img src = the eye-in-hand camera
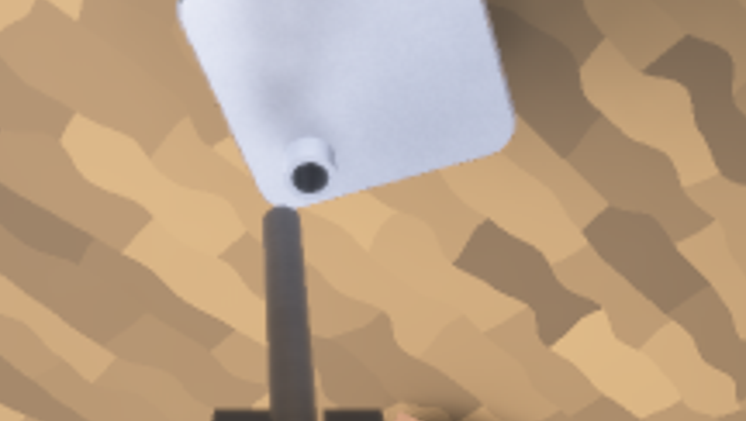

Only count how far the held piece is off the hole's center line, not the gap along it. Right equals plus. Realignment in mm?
4.8 mm
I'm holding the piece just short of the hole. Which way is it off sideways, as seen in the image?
Left.
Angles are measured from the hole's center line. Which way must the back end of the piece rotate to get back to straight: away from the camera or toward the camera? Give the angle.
Away from the camera, 3°
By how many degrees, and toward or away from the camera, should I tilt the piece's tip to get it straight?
3 degrees, toward the camera.
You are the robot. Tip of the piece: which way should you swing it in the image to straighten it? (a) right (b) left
a
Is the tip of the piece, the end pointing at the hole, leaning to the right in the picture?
No
